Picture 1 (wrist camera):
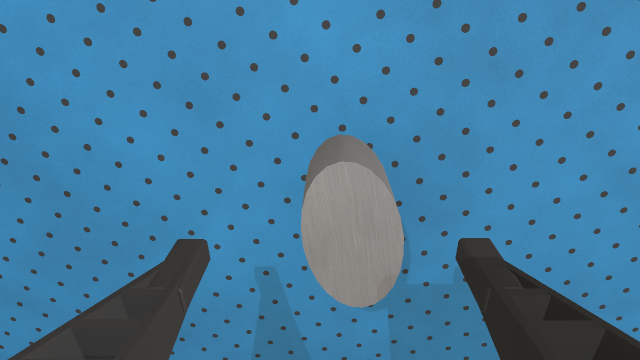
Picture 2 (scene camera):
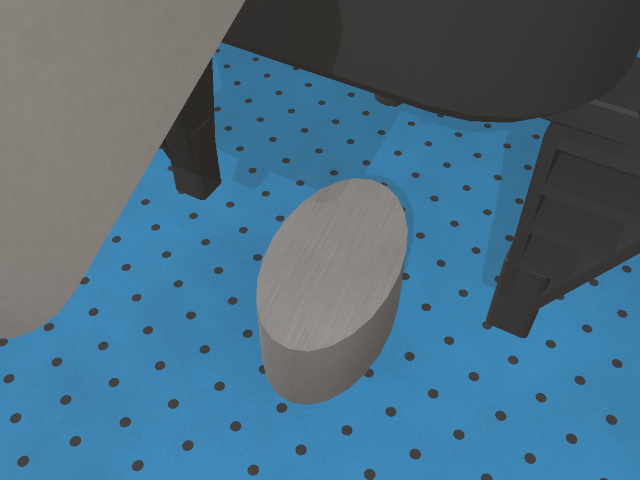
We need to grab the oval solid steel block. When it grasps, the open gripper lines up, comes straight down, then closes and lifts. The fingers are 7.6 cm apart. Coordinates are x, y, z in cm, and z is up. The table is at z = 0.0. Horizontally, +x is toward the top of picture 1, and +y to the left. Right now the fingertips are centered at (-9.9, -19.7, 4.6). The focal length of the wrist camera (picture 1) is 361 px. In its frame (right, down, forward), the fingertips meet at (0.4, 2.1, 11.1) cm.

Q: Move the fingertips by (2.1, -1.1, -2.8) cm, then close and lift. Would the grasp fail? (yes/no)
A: yes

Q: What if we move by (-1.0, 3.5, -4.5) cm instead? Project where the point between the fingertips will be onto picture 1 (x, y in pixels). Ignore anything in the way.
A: (250, 203)

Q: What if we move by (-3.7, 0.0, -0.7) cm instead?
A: (330, 317)

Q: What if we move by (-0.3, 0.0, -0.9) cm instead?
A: (331, 239)

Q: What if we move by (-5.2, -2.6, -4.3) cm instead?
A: (383, 283)
